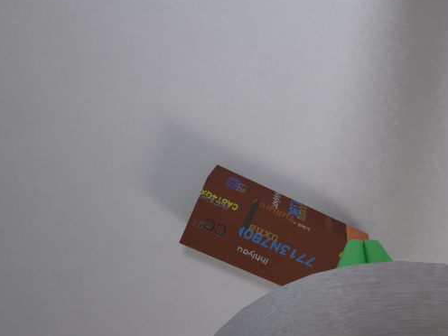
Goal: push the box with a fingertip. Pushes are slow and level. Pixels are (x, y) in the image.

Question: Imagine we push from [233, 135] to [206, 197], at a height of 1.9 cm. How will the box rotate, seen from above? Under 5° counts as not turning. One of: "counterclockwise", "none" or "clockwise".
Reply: counterclockwise
